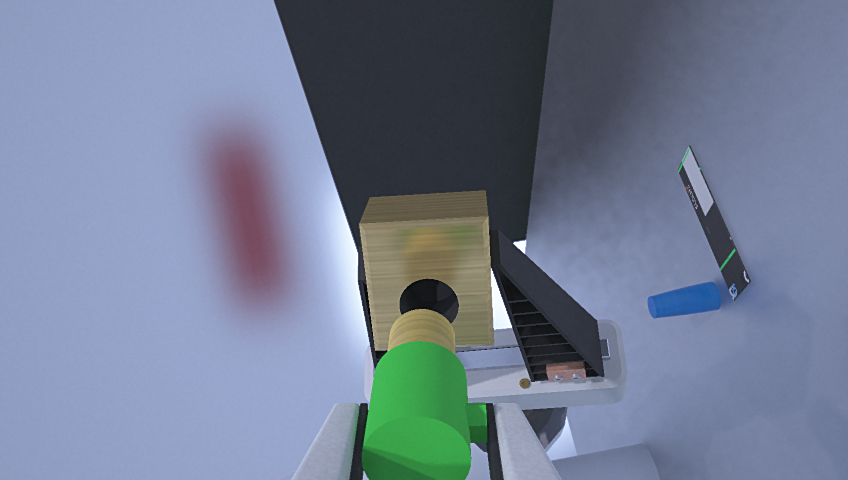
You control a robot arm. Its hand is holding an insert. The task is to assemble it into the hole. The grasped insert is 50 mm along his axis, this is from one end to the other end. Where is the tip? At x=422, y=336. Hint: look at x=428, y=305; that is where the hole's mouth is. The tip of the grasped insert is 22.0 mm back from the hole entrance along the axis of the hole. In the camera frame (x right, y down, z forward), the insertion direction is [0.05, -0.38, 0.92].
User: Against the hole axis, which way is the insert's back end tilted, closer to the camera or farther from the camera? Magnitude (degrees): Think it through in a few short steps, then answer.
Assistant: If it were straight, the insert would be seen about 30° from end-on
It's seen about 32° from end-on
Its back end leans 32 - 30 = 2° farther from the camera, so its tip points closer to the camera
=> 2° farther

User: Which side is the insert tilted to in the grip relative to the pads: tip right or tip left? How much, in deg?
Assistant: 1° right

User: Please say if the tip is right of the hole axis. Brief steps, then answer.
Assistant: Tip at x=422, y=336, hole at x=428, y=305
Gap along the axis ≈ 22.0 mm
Pushed straight in, it lands at x=426, y=300
Its miss has a component of 3.2 px left
Scale that way ≈ 3.2 px/mm
Offset = 3.2 / 3.2 = 1.0 mm
=> no

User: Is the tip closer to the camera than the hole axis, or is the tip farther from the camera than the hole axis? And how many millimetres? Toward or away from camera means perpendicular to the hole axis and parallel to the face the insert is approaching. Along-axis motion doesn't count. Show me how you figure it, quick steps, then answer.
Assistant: Tip at x=422, y=336, hole at x=428, y=305
Gap along the axis ≈ 22.0 mm
Pushed straight in, it lands at x=426, y=300
Its miss has a component of 4.9 px closer to the camera
Scale that way ≈ 2.85 px/mm
Offset = 4.9 / 2.85 = 1.7 mm
=> 1.7 mm closer

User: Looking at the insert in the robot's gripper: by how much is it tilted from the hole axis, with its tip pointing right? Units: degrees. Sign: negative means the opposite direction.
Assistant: -2

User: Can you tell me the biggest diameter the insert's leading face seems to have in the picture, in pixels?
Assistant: 62

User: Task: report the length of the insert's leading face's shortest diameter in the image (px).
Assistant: 53

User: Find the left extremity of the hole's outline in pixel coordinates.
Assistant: x=399, y=302

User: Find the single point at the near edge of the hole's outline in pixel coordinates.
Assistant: x=431, y=278

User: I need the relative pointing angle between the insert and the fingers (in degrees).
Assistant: 1

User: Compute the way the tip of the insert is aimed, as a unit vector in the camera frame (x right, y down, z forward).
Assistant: [0.02, -0.41, 0.91]

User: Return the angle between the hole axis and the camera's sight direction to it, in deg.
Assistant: 28

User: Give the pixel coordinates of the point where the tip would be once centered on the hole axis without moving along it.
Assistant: x=425, y=341

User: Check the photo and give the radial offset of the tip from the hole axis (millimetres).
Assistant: 2.0
